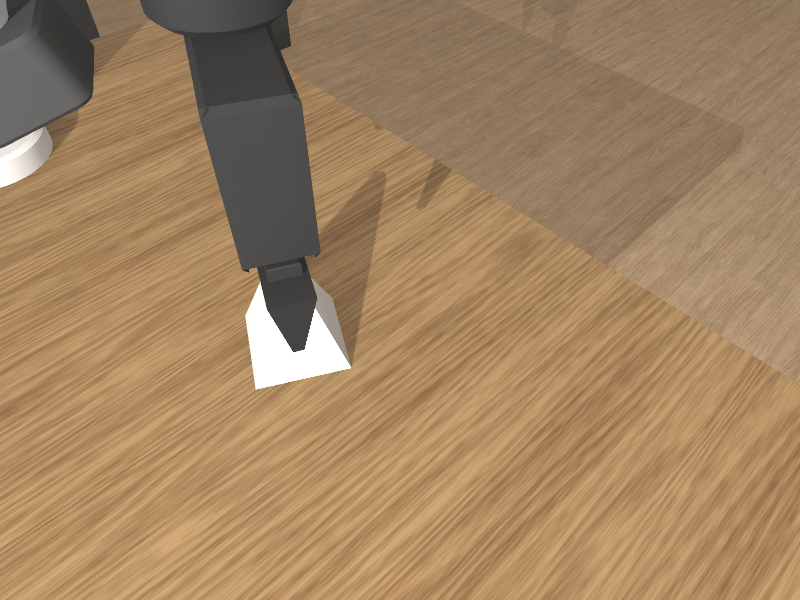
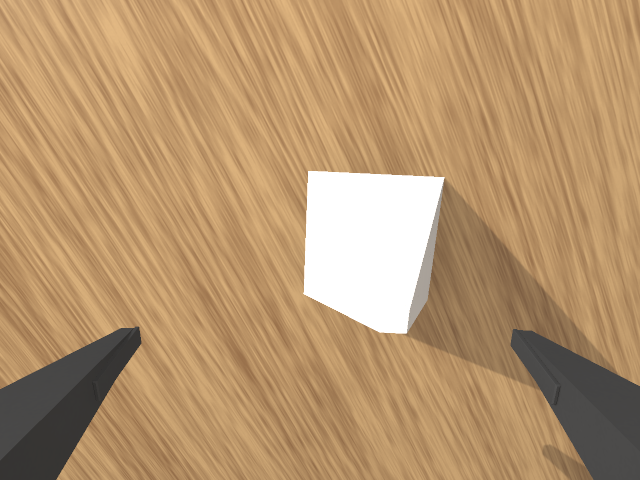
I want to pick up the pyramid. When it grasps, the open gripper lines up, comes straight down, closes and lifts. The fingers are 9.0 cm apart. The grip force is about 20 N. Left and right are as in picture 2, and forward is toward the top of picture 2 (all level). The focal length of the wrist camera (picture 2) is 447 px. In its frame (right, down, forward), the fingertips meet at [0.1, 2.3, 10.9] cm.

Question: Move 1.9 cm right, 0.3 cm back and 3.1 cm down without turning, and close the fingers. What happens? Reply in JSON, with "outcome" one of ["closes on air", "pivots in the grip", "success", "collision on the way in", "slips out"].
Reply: {"outcome": "success"}

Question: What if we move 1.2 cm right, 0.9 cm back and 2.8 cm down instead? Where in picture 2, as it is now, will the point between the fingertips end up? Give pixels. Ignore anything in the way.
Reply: [363, 312]

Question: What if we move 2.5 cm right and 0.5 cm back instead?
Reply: [427, 355]

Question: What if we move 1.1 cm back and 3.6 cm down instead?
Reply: [325, 307]

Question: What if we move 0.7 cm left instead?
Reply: [295, 335]

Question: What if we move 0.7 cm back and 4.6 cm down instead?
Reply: [325, 282]

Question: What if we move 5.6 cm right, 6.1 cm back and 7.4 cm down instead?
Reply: [450, 369]

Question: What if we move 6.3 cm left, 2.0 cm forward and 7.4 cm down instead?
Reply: [163, 188]
